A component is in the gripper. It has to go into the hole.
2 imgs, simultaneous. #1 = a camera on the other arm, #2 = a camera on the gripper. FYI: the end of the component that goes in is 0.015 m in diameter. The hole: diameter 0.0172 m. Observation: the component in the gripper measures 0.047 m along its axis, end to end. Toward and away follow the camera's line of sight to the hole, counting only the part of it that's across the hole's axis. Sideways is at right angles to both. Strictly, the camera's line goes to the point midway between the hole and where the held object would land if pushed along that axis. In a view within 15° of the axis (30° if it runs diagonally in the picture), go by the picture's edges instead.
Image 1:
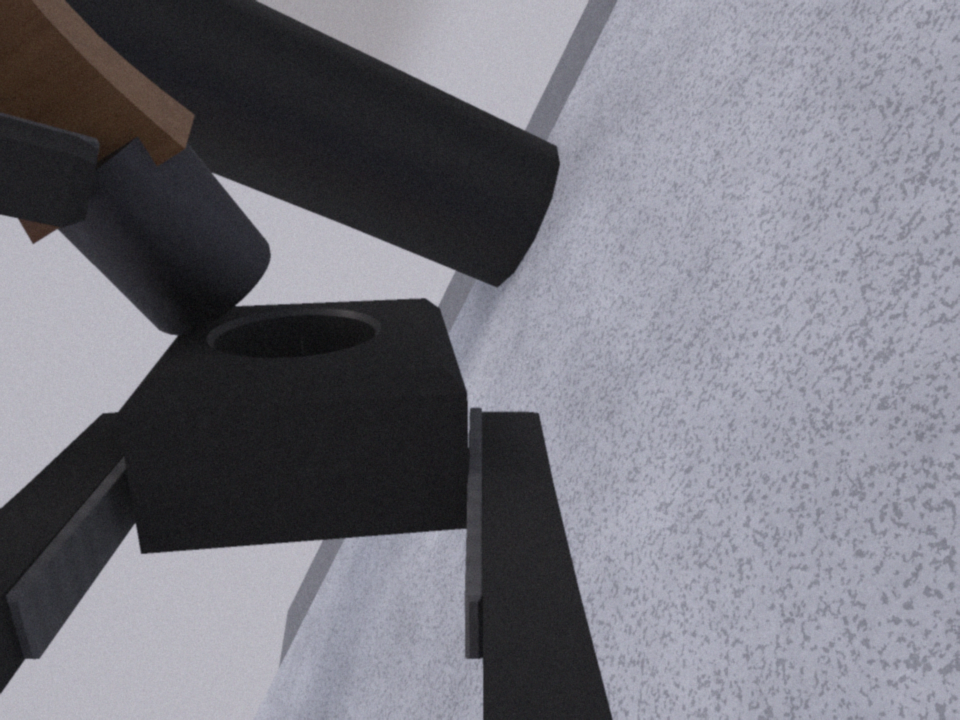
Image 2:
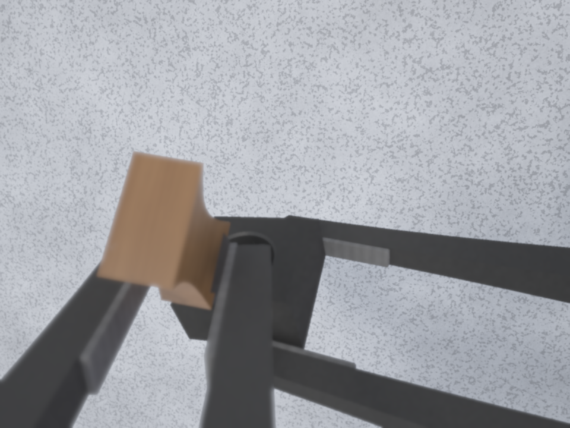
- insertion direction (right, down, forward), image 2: [0.19, 0.74, 0.65]
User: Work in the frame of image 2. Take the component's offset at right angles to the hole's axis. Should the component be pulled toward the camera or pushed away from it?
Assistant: pushed
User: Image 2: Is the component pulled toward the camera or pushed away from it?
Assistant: pulled
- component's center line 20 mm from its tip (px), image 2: (191, 255)
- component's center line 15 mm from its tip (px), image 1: (117, 178)
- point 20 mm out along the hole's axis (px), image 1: (278, 139)
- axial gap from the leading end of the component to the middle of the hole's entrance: 4.2 mm
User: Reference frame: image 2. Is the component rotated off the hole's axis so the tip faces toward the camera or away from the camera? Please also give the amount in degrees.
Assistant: 34° away
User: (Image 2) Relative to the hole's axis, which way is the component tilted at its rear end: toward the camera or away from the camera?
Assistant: toward
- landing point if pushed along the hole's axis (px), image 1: (221, 324)
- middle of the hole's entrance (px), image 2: (239, 258)
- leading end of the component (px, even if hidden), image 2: (208, 272)
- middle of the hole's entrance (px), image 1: (295, 330)
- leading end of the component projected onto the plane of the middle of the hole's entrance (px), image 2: (214, 284)
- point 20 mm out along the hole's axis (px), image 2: (216, 195)
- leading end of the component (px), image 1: (216, 288)
